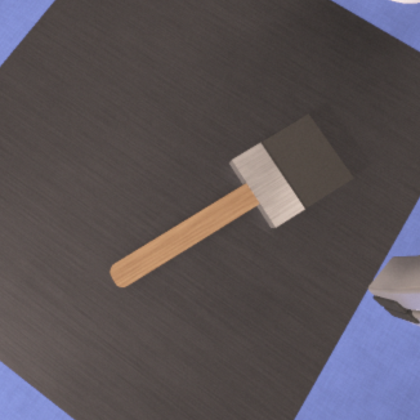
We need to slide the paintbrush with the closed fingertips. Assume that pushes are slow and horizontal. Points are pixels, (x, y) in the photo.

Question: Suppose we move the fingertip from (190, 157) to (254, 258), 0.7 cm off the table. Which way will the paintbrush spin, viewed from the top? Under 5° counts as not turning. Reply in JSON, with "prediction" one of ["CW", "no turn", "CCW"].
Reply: {"prediction": "CCW"}
